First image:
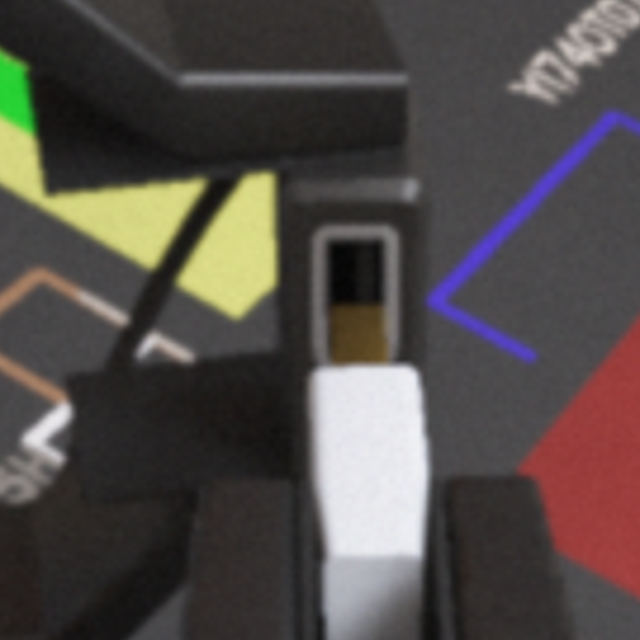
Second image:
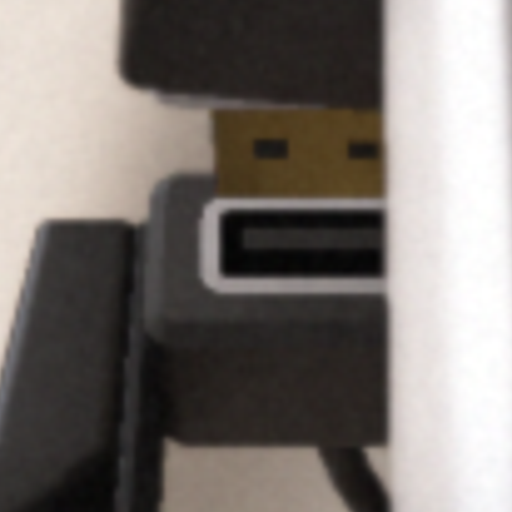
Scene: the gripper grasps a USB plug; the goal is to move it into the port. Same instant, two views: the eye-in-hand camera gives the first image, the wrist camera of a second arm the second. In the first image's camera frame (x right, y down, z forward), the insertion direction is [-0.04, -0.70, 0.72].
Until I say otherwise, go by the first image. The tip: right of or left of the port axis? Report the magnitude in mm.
left, 0.2 mm
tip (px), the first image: (356, 363)
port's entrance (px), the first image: (355, 298)
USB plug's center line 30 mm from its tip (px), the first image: (372, 617)
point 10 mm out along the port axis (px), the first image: (359, 369)
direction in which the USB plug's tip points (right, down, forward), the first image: [-0.04, -0.70, 0.72]
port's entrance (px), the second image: (317, 244)
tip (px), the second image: (318, 170)
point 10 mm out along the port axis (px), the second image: (316, 158)
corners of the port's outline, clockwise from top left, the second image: (219, 209), (415, 210), (417, 279), (217, 278)
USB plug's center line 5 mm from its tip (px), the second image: (317, 123)
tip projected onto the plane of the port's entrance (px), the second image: (318, 246)
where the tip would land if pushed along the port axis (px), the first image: (353, 299)

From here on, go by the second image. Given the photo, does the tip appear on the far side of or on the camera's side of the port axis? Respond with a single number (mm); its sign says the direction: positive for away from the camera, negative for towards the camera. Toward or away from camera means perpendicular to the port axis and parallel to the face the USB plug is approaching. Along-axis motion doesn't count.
-0.2

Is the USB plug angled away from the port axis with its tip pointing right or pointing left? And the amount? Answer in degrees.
0°
